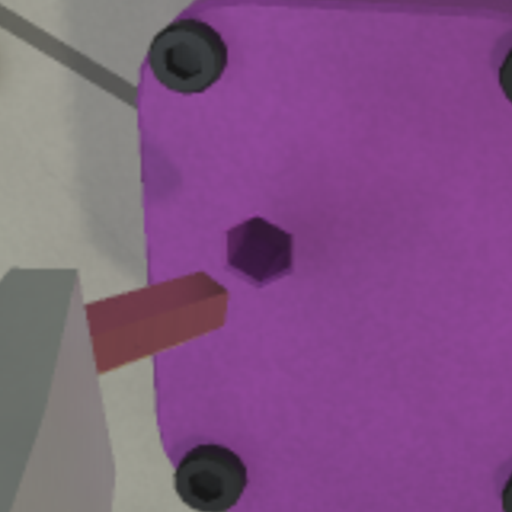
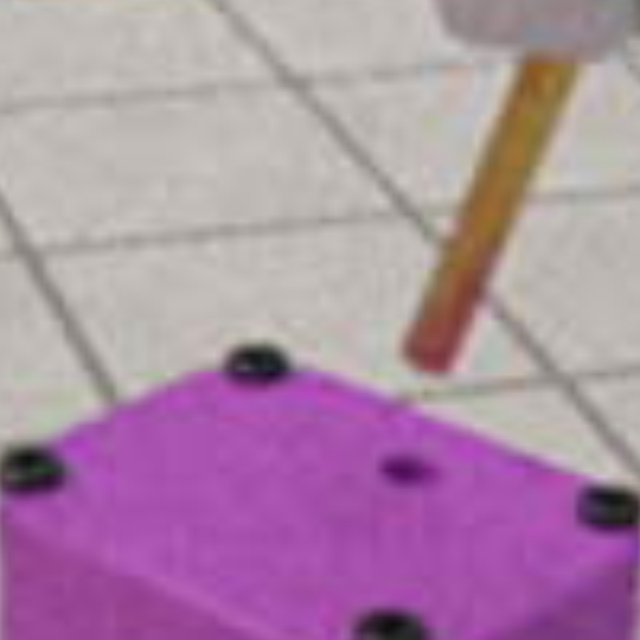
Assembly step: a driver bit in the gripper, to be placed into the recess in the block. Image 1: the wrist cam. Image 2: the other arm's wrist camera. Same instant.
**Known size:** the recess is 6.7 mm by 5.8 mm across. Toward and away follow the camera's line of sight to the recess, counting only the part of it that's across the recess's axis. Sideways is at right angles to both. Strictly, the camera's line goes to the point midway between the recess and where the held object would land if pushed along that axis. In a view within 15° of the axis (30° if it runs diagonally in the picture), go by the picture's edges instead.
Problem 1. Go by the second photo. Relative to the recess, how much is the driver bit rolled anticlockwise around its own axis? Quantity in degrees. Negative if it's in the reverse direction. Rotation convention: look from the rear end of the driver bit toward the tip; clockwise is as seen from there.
-3
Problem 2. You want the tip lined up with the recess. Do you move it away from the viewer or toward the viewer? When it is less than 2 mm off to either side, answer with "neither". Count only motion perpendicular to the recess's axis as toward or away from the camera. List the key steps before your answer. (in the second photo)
The second photo: tip at (426, 359), recess at (411, 467)
The first photo: tip at (199, 304), recess at (256, 250)
Let g be the gap along the axis, d the offset away from the second photo's camera, and s the offset to the right in the second photo
s ≈ 0.9 mm
In the second photo it looks 9.9 mm out along the axis: 0.89 g + 0.46 d = 9.9
In the first photo it looks 6.4 mm out along the axis: 0.53 g + 0.81 d - 0.26 s = 6.4
Solving: g = 10.4 mm, d = 1.4 mm
So: neither
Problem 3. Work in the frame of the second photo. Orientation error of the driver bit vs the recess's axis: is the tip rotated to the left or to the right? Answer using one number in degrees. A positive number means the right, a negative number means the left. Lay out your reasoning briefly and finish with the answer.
Tip at (426, 359)
30 mm back along its center line: (536, 100)
If it were straight, that would be at (437, 48)
The difference has a component of 99.0 px to the right
At about 11.52 px/mm, that's 99.0 / 11.52 = 8.6 mm
Its rear end leans asin(8.6 / 30) = 17° that way, so its tip points to the left
So: -17
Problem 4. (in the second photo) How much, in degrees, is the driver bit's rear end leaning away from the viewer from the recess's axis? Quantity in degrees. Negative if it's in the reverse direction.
-13
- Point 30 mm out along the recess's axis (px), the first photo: (128, 425)
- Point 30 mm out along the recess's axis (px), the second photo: (423, 164)
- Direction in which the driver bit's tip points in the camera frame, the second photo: [-0.18, 0.72, 0.67]
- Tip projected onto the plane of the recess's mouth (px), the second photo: (421, 461)
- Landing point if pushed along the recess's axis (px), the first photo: (239, 251)
